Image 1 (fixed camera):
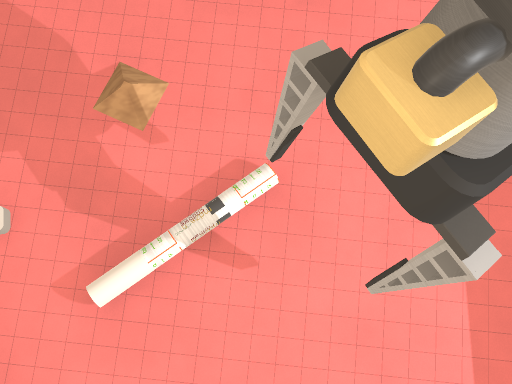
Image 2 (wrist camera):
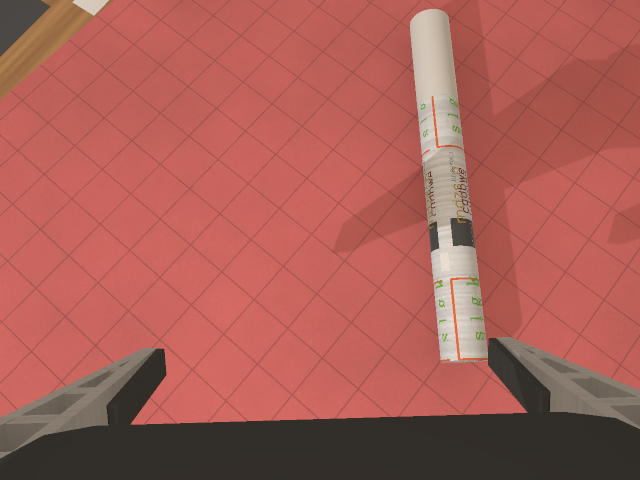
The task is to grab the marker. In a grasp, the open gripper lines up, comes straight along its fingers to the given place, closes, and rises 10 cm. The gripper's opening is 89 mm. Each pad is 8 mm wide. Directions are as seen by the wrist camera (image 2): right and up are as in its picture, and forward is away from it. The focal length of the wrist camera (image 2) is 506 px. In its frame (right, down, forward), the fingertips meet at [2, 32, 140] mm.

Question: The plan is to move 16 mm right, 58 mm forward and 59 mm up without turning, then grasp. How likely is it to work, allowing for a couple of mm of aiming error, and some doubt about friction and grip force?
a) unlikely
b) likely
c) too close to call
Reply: b

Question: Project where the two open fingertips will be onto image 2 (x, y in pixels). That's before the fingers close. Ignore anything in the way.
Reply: [250, 174] and [478, 167]

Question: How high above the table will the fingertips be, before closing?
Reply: 6 mm
